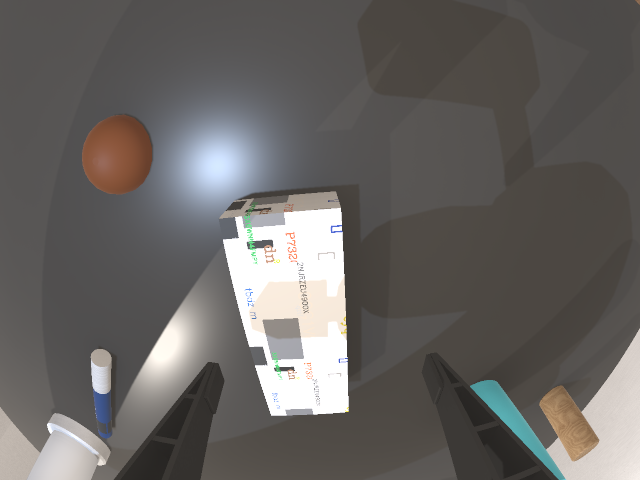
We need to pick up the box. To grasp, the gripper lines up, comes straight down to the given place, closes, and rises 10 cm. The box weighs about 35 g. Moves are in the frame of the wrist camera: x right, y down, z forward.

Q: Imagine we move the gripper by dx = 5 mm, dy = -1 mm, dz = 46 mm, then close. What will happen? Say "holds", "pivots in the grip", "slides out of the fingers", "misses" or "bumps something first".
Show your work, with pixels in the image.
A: Open fingertips: (259, 333) and (404, 326)
Their height above the table: 12 mm
Way in: a finger hits the box at (256, 356).
Answer: bumps something first

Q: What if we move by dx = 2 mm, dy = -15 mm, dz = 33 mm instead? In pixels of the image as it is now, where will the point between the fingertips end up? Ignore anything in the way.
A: (325, 311)

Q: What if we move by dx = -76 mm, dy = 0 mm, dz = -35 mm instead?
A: (81, 389)

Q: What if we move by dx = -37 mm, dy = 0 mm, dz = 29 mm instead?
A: (241, 342)

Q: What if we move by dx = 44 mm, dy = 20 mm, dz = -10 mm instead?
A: (441, 421)
